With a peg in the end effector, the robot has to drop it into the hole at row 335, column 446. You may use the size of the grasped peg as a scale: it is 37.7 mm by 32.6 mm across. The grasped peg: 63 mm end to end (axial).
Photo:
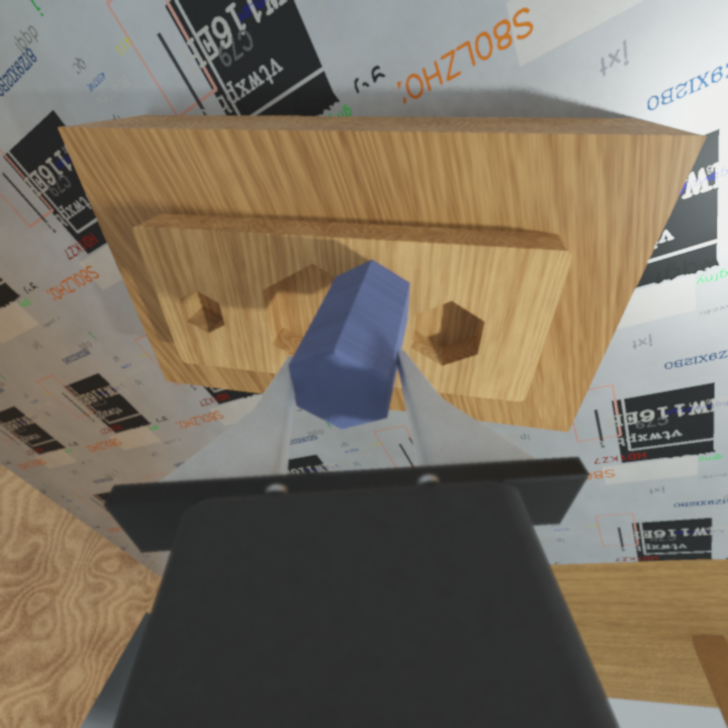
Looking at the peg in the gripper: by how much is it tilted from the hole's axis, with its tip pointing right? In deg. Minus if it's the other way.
+1
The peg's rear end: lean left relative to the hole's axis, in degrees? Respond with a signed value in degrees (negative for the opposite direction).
+1
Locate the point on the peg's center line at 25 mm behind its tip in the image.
(361, 329)
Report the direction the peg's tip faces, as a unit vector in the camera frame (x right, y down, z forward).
[0.20, -0.64, 0.74]
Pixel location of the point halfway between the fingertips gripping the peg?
(347, 358)
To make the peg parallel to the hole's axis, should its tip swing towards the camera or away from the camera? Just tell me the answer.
Away
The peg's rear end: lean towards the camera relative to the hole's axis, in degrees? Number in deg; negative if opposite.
-3
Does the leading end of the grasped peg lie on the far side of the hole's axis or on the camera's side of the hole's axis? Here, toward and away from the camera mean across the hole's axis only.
Camera's side
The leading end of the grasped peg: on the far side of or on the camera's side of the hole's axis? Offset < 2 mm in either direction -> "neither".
Camera's side
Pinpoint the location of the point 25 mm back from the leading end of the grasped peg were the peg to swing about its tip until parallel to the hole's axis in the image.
(362, 326)
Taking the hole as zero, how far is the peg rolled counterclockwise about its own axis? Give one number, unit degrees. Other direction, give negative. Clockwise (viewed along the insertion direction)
0
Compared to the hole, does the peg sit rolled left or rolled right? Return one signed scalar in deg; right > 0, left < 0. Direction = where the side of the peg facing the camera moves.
0
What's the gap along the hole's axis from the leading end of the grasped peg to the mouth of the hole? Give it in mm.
13.2 mm
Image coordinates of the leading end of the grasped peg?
(372, 297)
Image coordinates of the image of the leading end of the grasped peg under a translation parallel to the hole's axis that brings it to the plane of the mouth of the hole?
(377, 284)
